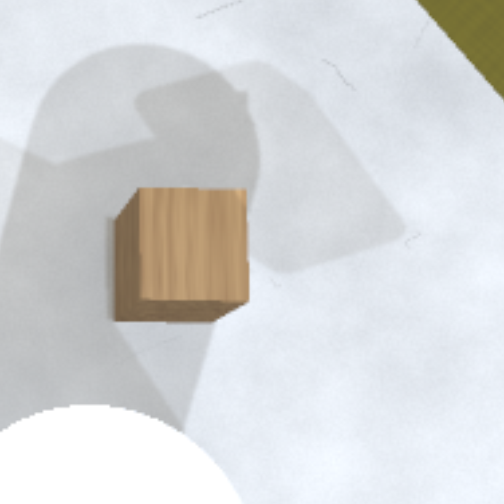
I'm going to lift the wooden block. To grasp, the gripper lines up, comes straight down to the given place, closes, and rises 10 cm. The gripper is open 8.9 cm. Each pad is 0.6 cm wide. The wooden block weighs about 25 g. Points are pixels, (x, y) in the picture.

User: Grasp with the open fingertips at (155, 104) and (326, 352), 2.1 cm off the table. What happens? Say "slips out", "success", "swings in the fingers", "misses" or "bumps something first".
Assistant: slips out
